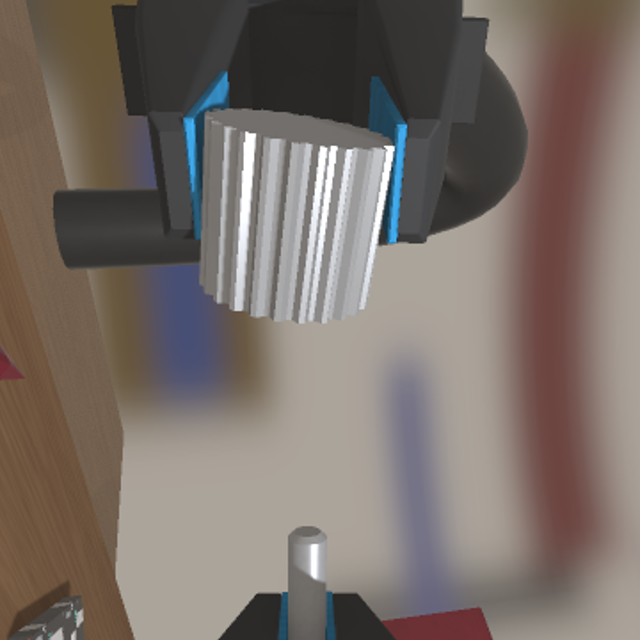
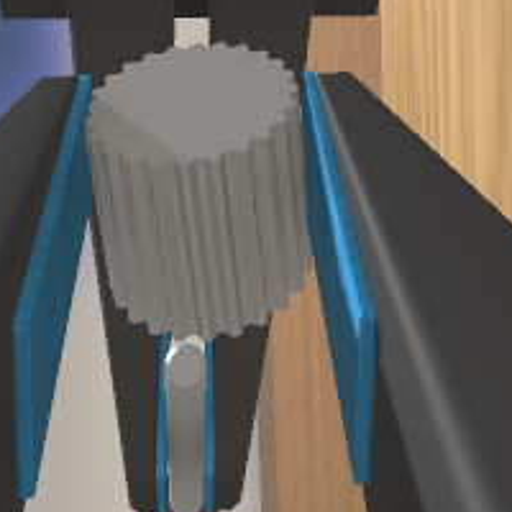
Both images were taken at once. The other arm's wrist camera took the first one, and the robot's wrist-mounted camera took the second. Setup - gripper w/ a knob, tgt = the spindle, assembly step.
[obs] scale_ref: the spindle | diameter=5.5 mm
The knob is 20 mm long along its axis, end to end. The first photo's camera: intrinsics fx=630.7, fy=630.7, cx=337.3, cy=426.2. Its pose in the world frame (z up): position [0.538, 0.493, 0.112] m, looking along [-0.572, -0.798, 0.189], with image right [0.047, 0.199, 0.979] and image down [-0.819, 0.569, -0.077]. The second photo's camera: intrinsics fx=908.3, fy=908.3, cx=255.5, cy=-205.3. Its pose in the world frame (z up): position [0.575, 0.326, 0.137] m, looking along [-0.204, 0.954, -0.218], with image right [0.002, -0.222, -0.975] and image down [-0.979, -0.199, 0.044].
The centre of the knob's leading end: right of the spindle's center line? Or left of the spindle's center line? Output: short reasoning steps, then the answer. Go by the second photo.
Leading end at (212, 257), spindle at (185, 360)
Gap along the axis ≈ 33.3 mm
Pushed straight on, it lands at (209, 400)
Its miss has a component of 23.9 px right
Scale that way ≈ 7.54 px/mm
Offset = 23.9 / 7.54 = 3.2 mm
Final answer: right
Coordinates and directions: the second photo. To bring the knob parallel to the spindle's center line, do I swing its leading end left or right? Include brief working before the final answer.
Leading end at (212, 257)
20 mm back along its center line: (191, 98)
If it were straight, that would be at (214, 144)
The difference has a component of 23.2 px left
At about 9.79 px/mm, that's 23.2 / 9.79 = 2.4 mm
Its rear end leans asin(2.4 / 20) = 7° that way, so its leading end points right
Final answer: left
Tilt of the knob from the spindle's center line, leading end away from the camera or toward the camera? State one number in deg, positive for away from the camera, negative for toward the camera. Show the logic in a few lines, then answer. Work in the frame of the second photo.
If it were straight, the knob would be seen about 30° from end-on
It's seen about 50° from end-on
Its rear end leans 50 - 30 = 20° away from the camera, so its leading end points toward the camera
Final answer: -20
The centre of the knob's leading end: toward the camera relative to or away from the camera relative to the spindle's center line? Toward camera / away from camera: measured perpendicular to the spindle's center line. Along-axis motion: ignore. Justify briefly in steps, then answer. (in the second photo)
The second photo: leading end at (212, 257), spindle at (185, 360)
The first photo: leading end at (284, 288), spindle at (307, 531)
Let g be the gap along the axis, d the offset away from the second photo's camera, and s the offset to the right in the second photo
s ≈ 3.2 mm
In the second photo it looks 9.6 mm out along the axis: 0.42 g + 0.9 d - 0.02 s = 9.6
In the first photo it looks 32.6 mm out along the axis: 0.92 g - 0.39 d = 32.6
Solving: g = 33.4 mm, d = -4.8 mm
Final answer: toward
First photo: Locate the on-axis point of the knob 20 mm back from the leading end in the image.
(302, 128)
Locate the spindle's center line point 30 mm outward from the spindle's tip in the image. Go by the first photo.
(308, 315)
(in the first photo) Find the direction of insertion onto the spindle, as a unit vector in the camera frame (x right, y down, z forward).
[-0.02, 0.97, 0.24]
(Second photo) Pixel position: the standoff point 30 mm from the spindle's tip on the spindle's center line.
(184, 233)
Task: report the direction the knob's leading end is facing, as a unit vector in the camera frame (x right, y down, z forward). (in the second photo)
[0.10, 0.97, 0.24]
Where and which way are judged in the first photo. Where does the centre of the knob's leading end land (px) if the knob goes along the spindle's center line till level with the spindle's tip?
(285, 518)
